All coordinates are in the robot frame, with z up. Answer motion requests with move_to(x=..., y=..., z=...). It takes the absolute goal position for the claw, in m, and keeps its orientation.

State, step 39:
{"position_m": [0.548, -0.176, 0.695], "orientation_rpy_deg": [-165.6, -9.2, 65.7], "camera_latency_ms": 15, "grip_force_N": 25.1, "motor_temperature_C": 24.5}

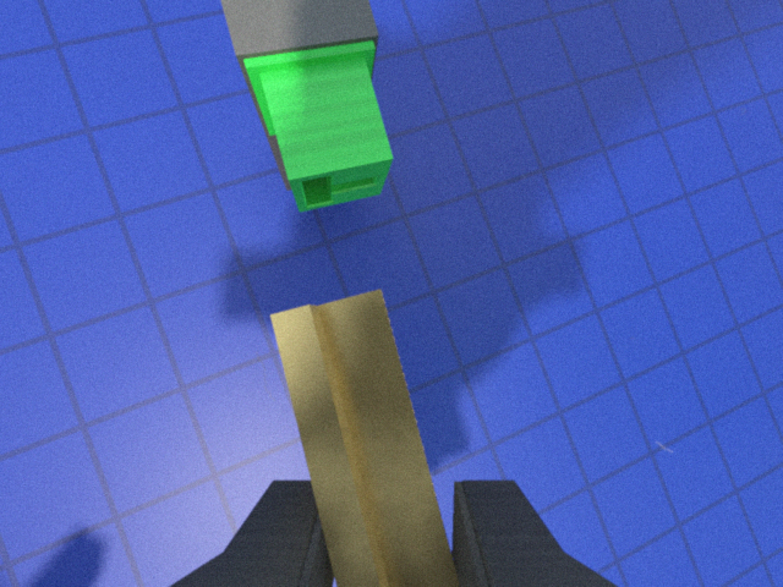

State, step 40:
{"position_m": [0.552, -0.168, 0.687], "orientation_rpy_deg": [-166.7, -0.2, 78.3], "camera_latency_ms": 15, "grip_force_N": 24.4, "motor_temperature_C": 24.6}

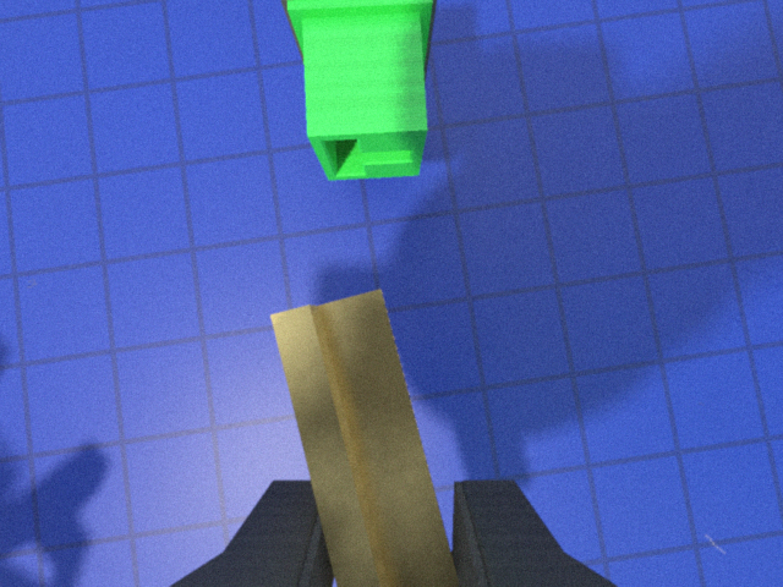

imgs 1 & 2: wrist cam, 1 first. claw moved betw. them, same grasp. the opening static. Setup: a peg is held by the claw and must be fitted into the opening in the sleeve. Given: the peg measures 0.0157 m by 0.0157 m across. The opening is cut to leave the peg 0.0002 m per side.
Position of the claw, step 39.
[0.548, -0.176, 0.695]
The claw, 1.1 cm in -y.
move_to(x=0.552, y=-0.179, z=0.687)
